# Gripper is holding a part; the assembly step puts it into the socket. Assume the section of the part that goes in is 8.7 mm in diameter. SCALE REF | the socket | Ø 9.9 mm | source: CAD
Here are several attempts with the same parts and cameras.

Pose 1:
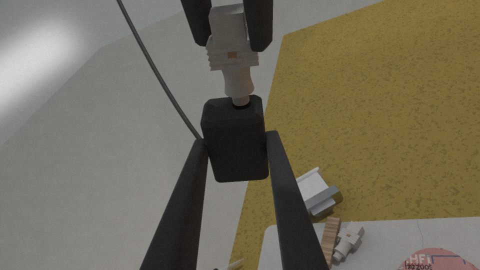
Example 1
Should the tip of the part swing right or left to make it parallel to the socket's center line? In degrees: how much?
0 deg
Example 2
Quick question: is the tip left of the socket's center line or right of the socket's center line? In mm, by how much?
0.0 mm
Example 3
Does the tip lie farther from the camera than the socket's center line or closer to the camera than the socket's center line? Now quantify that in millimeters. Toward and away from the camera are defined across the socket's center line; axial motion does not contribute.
0.0 mm
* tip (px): (241, 101)

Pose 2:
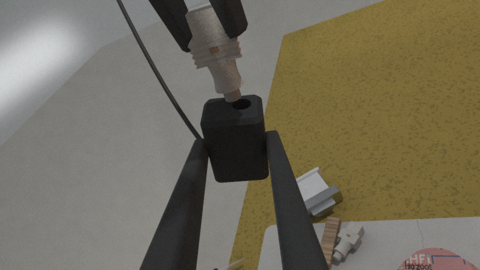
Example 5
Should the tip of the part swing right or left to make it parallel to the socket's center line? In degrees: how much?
left, 8 deg
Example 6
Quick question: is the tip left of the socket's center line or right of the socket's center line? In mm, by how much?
left, 3.6 mm
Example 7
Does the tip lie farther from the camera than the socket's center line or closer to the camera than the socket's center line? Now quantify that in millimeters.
farther, 2.4 mm
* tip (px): (233, 98)

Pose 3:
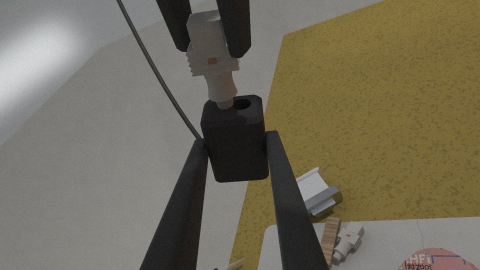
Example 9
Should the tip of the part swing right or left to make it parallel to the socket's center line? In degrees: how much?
left, 2 deg
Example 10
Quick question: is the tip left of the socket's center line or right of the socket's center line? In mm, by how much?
left, 8.3 mm
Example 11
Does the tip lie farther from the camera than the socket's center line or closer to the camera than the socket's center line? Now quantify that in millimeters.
farther, 1.8 mm
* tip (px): (225, 104)

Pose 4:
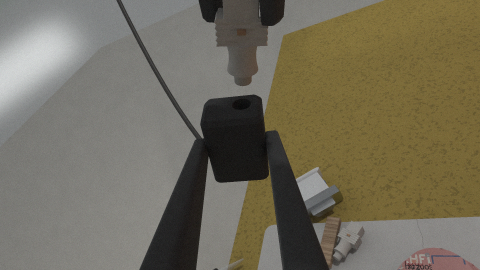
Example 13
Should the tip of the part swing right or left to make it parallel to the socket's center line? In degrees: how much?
right, 6 deg
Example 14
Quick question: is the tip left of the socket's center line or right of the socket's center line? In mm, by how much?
right, 2.4 mm
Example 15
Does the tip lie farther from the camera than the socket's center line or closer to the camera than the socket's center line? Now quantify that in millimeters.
farther, 2.0 mm
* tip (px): (242, 81)

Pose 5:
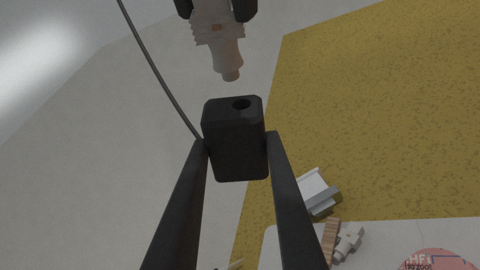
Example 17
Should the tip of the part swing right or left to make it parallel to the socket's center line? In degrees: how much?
left, 3 deg
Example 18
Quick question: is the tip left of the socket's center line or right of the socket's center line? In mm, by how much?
left, 2.9 mm
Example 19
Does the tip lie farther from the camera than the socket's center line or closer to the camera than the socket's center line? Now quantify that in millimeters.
farther, 3.5 mm
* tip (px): (231, 77)

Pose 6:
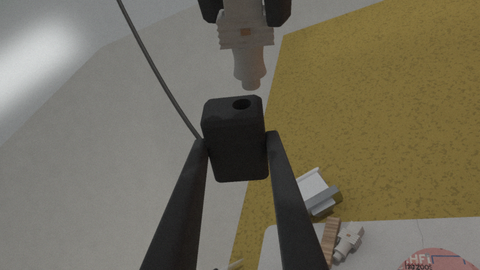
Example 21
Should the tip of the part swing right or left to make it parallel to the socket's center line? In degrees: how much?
right, 2 deg
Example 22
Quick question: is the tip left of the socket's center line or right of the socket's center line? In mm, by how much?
right, 5.9 mm
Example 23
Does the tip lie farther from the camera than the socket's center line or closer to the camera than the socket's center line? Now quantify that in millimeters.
closer, 8.2 mm
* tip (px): (251, 86)

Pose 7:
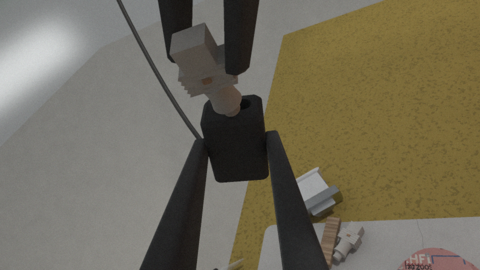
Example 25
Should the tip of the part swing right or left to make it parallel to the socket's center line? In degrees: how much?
left, 15 deg
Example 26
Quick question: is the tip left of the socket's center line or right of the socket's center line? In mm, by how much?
left, 5.1 mm
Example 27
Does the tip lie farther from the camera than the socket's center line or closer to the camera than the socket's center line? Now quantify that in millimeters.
closer, 7.5 mm
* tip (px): (232, 110)
